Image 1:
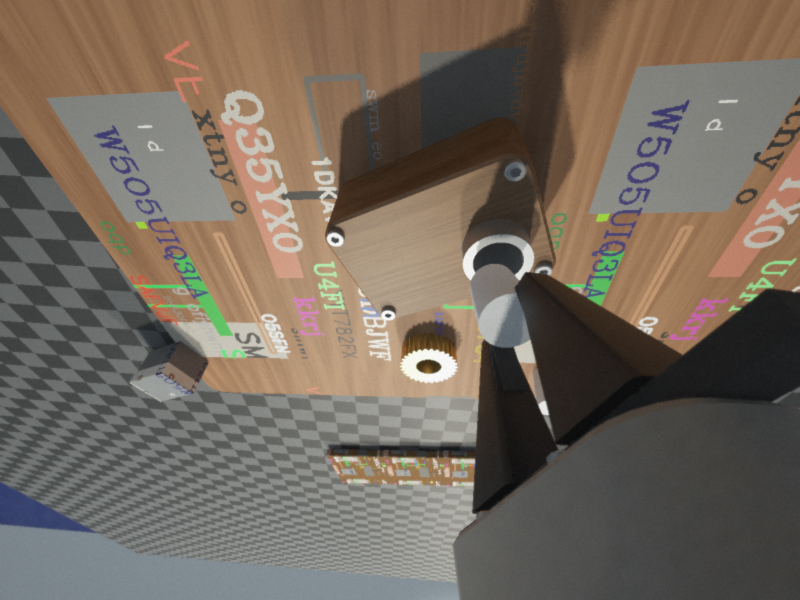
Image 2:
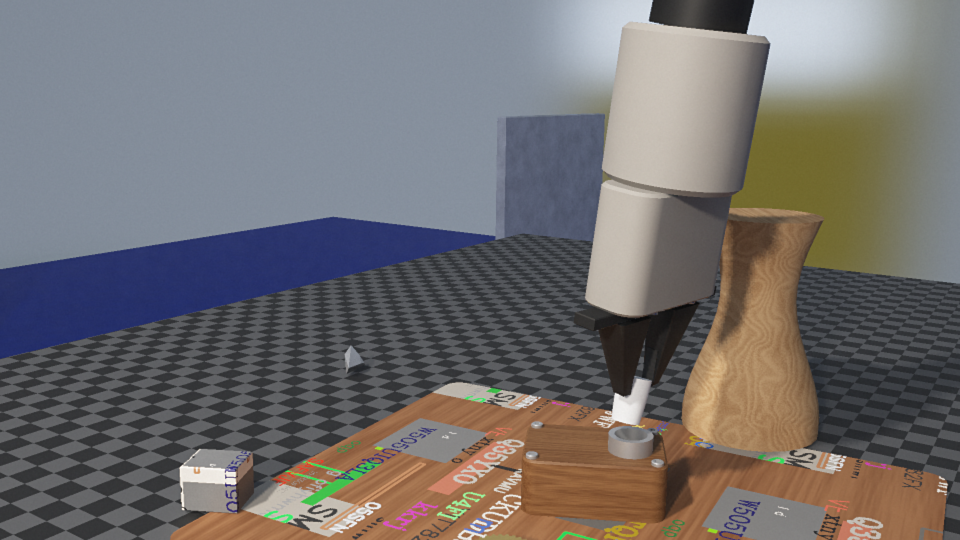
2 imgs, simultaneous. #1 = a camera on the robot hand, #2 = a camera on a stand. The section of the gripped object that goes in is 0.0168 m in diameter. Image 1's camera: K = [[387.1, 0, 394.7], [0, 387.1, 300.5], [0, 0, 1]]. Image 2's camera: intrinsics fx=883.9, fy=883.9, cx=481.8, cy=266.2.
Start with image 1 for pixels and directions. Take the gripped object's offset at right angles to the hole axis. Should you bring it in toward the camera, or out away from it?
In toward the camera

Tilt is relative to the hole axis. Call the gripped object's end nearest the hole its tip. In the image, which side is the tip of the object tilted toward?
Left

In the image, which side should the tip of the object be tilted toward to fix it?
Right

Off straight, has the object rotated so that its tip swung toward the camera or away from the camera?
Away from the camera

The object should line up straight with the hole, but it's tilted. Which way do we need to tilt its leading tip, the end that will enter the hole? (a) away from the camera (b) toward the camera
b

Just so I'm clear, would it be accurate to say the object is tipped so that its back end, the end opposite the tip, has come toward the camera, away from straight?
Yes

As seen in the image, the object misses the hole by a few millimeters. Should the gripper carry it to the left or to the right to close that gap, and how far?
To the right, 3.0 mm
